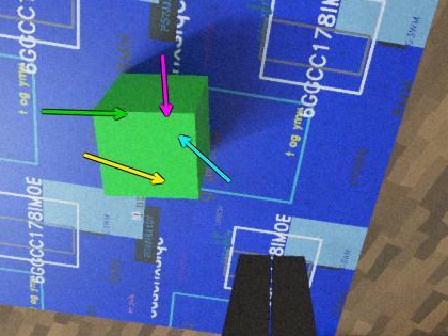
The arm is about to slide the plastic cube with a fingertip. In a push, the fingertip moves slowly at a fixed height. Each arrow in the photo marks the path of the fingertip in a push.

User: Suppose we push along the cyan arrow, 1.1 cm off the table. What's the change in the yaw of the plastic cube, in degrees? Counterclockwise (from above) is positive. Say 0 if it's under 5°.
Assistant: 0
